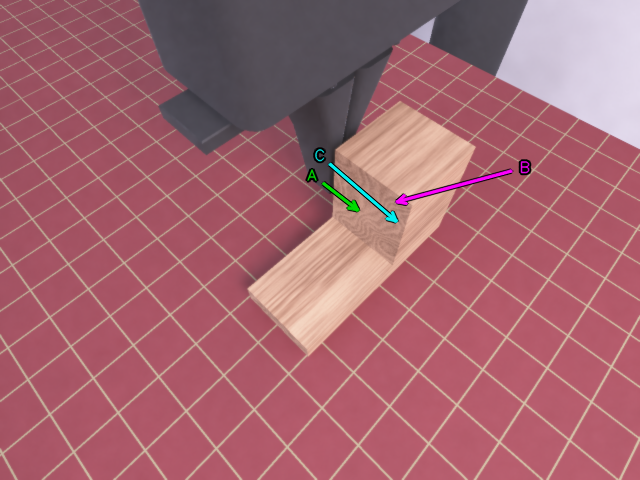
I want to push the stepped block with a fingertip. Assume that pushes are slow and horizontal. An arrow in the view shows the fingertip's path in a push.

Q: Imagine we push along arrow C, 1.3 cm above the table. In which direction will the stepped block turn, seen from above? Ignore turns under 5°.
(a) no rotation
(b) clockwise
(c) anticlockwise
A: b
